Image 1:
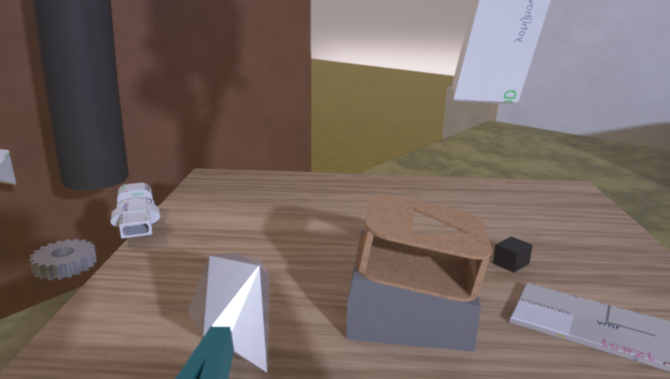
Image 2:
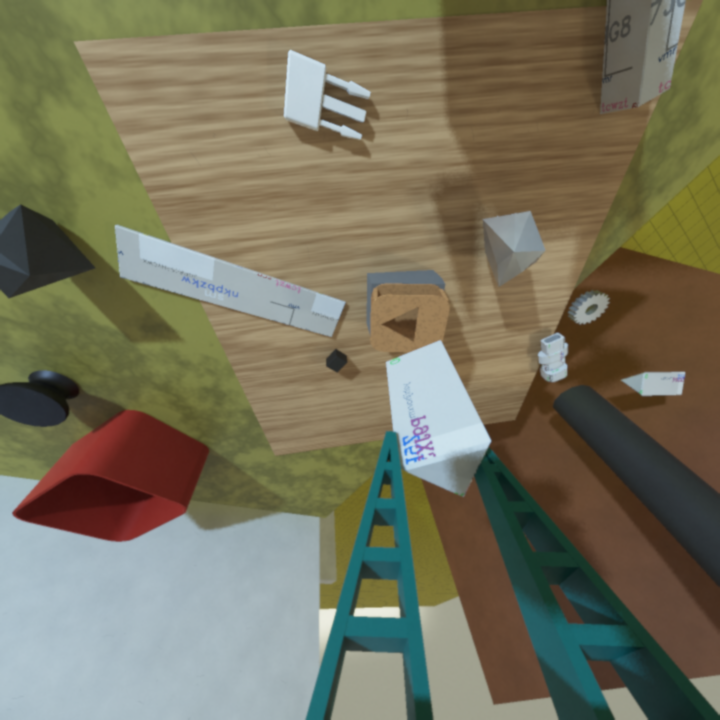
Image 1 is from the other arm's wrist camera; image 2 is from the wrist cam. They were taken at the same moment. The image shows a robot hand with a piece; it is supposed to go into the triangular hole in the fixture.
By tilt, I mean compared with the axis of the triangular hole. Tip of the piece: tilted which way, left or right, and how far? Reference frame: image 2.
2° to the left

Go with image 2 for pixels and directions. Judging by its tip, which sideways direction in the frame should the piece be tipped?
Right

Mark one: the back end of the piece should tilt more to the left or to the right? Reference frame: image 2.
left

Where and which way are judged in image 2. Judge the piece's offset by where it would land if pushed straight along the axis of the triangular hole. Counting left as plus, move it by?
3.8 mm

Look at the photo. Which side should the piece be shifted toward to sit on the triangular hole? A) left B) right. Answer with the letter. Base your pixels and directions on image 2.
A

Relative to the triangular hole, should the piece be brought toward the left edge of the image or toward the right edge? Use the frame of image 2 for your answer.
It should be brought toward the left edge.

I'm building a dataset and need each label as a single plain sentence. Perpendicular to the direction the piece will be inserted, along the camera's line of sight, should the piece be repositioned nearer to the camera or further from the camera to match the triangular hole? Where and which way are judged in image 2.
It should be repositioned further from the camera.

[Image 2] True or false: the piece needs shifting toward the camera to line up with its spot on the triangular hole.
False

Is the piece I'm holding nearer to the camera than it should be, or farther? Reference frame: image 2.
It's nearer than it should be.

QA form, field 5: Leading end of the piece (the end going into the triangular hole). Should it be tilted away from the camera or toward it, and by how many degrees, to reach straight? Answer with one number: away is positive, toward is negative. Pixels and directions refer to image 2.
-4°

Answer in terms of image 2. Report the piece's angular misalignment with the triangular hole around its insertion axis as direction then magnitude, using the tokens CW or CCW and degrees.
CW 3
